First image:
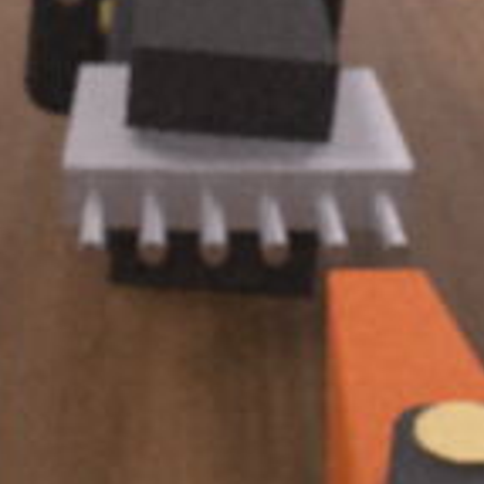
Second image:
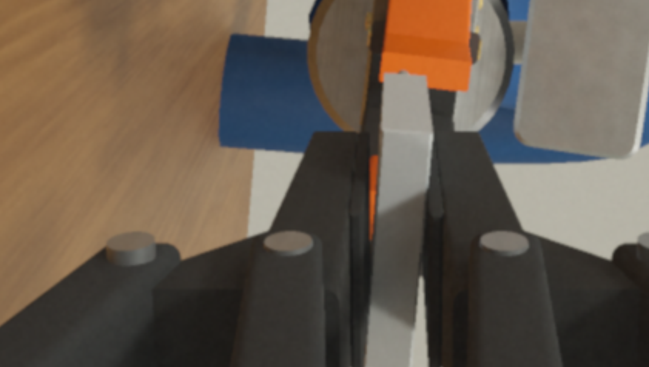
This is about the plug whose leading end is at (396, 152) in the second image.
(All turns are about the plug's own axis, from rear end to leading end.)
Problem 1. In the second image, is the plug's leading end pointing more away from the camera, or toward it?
away
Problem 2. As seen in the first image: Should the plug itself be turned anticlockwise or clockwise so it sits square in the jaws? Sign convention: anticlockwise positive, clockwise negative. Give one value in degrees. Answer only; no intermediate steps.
-4.4
